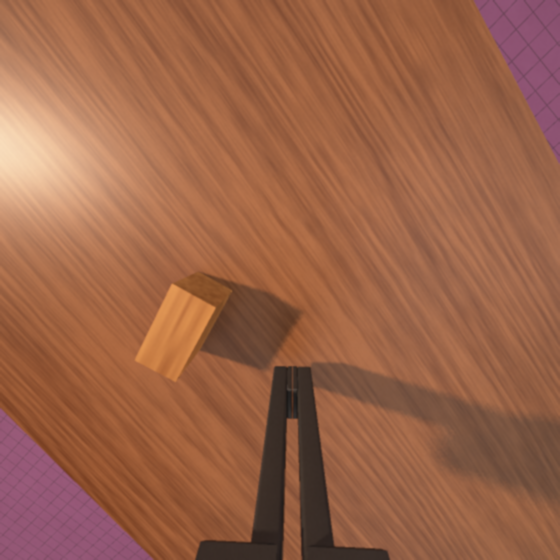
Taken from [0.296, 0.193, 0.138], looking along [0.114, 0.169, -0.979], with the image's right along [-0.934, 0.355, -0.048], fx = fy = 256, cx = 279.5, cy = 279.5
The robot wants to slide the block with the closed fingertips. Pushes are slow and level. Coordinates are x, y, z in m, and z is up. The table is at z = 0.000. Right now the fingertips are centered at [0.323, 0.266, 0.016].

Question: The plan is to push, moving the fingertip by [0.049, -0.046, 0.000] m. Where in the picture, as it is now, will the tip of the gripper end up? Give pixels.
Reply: [173, 330]

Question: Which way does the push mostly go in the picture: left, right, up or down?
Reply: left

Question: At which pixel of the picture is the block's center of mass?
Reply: [187, 322]

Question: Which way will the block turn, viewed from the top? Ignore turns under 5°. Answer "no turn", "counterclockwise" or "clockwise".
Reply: clockwise

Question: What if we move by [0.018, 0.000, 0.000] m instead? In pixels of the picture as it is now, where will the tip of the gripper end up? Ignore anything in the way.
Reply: [260, 388]

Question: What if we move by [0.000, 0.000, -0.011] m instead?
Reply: [292, 367]
